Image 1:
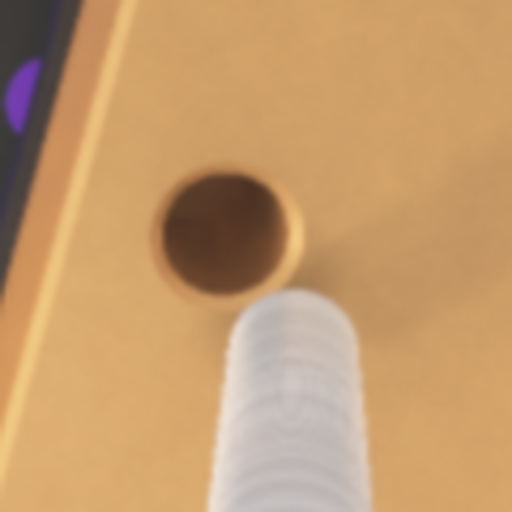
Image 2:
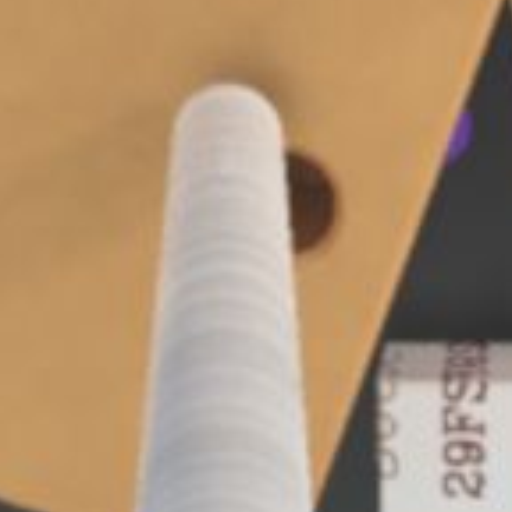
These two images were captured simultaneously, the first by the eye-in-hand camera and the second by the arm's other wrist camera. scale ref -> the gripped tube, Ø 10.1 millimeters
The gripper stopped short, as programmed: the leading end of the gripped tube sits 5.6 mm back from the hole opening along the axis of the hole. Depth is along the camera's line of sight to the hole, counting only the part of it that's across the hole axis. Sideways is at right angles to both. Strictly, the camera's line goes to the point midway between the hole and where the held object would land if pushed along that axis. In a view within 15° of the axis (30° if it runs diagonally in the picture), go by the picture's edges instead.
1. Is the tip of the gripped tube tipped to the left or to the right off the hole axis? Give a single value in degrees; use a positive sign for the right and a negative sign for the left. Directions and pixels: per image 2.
-9
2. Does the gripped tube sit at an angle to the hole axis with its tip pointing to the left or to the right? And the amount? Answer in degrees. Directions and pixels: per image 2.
Left, 9°
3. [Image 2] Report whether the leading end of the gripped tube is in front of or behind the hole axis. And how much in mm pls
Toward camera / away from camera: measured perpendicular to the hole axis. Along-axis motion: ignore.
In front, 5.1 mm
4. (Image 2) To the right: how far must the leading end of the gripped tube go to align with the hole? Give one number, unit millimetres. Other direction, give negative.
7.7
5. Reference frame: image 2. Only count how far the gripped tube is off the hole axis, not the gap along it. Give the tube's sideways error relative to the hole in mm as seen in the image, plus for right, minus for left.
-7.7 mm
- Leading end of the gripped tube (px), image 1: x=293, y=351
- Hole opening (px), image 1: x=227, y=238
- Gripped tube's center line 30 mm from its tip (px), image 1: x=291, y=485
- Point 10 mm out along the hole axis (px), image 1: x=242, y=272
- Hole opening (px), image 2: x=282, y=207
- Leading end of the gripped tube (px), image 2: x=227, y=138
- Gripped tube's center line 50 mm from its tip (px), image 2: x=225, y=358
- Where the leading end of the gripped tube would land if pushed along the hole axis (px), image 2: x=236, y=123
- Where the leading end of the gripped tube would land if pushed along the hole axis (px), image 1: x=283, y=329
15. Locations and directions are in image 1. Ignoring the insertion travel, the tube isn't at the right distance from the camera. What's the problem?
It's too far from the camera.
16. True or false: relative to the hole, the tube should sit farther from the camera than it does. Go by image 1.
False
